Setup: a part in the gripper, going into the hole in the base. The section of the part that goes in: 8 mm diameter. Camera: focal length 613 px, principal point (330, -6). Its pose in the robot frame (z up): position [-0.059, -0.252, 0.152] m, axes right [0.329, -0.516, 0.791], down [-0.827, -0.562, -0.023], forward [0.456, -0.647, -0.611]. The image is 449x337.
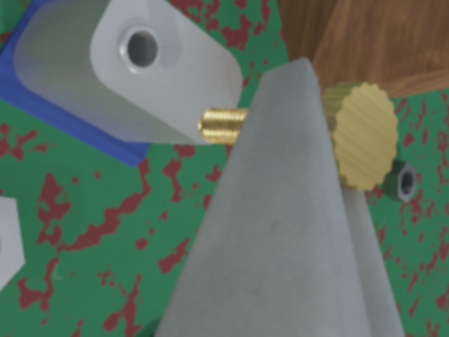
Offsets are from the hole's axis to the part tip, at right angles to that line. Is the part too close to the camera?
No.
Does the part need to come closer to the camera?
Yes.
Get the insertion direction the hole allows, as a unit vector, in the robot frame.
[-0.10, 0.00, -0.99]
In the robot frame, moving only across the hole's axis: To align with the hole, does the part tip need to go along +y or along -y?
+y
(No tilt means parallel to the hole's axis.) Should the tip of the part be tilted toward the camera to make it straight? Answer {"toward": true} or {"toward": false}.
{"toward": true}
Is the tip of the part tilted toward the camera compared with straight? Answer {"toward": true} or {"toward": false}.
{"toward": false}
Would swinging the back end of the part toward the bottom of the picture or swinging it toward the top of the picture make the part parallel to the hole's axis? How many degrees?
up, 1°
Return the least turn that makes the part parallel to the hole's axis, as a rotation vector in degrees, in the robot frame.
[5, 4, 0]
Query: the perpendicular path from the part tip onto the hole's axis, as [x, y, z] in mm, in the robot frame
[9.6, 18.9, -1.0]
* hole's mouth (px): (142, 48)
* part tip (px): (211, 124)
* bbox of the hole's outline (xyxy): [127, 30, 157, 67]
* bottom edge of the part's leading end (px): (211, 141)
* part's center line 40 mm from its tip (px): (346, 134)
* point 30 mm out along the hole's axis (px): (240, 40)
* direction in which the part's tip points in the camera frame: [-0.76, 0.09, 0.65]
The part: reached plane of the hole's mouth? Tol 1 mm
no
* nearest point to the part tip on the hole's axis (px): (171, 46)
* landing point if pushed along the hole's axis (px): (183, 124)
